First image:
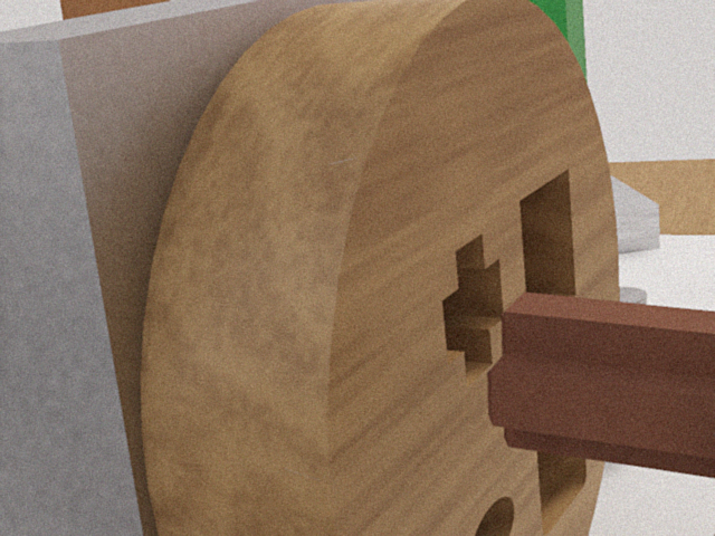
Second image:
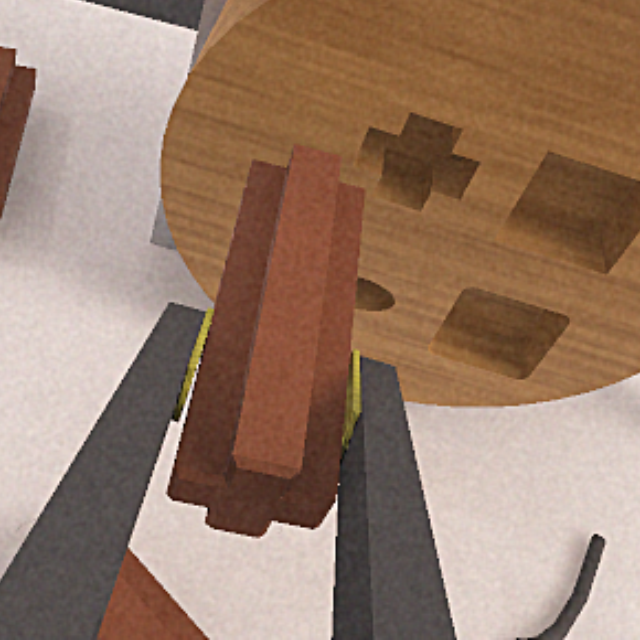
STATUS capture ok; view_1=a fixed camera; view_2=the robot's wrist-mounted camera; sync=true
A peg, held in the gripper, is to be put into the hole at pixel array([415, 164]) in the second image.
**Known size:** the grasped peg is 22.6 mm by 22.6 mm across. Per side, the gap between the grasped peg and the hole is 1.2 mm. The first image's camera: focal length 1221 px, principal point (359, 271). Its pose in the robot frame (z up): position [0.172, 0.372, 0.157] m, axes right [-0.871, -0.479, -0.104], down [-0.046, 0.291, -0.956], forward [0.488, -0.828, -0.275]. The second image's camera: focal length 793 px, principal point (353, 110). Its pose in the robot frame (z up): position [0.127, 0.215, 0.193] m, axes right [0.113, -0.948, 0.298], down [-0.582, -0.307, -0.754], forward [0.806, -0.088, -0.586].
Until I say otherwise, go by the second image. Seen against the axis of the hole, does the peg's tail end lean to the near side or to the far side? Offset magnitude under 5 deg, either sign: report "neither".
neither
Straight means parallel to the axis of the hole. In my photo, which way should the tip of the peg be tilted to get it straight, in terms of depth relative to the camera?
Away from the camera
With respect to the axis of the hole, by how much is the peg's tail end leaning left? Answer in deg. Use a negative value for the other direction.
-2.5
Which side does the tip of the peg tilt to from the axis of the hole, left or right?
left
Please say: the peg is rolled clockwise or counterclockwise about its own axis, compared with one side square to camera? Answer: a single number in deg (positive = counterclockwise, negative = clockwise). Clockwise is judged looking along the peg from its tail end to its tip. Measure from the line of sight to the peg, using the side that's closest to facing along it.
-7.2
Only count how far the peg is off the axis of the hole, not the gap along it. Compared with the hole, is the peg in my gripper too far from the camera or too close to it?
It's too close to the camera.
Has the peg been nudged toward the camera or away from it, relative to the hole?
Toward it
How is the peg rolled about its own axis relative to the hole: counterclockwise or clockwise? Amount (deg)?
counterclockwise, 0.6 deg
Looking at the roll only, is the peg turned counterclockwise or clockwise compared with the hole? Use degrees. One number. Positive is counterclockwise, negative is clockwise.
+0.6
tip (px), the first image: (509, 368)
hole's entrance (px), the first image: (474, 309)
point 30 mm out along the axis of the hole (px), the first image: (640, 320)
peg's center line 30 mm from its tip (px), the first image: (704, 393)
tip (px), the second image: (304, 185)
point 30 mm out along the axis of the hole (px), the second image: (407, 267)
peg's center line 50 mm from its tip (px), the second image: (262, 423)
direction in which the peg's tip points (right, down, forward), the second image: [0.08, -0.64, 0.76]
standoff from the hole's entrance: 15.6 mm
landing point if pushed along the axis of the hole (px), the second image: (316, 137)
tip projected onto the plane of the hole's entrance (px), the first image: (421, 360)
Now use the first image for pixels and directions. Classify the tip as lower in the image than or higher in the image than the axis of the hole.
lower
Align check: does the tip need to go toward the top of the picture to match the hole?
yes
